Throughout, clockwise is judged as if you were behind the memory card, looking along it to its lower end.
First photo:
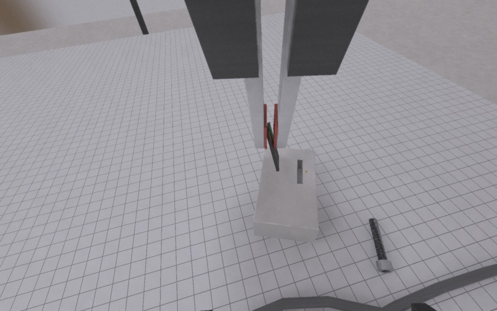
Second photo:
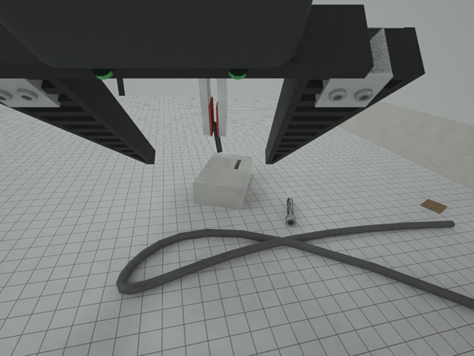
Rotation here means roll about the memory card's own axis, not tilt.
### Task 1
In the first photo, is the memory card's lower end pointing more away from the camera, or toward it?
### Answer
away
